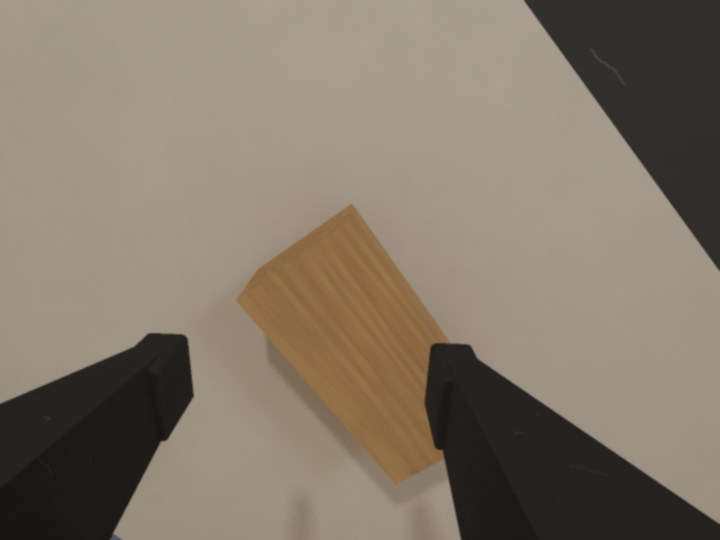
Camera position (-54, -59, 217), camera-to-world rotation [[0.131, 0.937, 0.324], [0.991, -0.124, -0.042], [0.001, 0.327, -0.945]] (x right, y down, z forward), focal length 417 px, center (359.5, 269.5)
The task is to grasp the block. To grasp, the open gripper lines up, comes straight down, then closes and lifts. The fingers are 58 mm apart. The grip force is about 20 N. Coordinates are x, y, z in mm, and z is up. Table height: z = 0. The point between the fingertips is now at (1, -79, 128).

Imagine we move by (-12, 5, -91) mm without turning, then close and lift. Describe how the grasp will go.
It slips out as the fingers close.

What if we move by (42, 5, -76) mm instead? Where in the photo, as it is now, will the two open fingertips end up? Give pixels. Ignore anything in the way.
(291, 354) and (419, 358)

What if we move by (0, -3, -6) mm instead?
(190, 355) and (412, 362)
